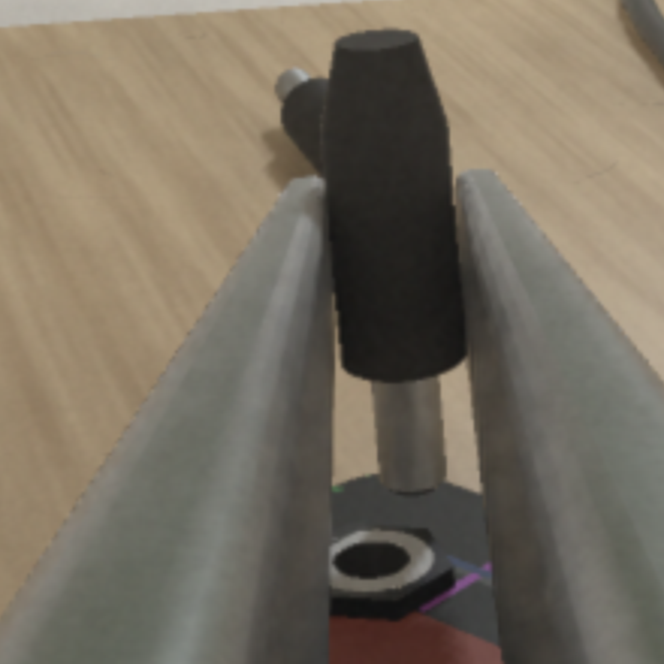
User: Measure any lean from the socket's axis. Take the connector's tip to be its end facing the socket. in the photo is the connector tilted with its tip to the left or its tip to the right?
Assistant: right
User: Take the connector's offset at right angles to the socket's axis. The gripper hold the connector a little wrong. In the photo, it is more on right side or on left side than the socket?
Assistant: Right side
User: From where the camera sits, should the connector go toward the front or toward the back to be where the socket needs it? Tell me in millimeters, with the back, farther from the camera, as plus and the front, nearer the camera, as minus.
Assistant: -7 mm
